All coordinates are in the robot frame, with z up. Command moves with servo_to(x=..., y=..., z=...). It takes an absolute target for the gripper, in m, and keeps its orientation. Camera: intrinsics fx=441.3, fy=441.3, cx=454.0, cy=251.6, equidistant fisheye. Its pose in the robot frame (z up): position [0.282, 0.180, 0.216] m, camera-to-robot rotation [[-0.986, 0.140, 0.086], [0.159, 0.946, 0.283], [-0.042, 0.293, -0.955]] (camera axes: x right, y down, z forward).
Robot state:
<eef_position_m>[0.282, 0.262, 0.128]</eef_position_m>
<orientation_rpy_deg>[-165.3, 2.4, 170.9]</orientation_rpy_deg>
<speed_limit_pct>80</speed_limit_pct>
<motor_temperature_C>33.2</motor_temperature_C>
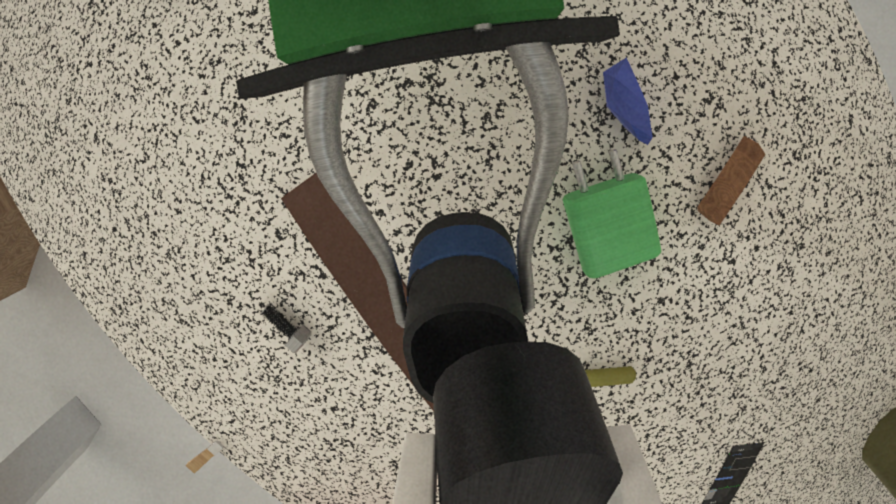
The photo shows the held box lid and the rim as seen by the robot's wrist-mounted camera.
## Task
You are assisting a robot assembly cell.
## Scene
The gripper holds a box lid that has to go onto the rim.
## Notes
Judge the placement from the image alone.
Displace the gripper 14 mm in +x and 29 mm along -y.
servo_to(x=0.296, y=0.233, z=0.128)
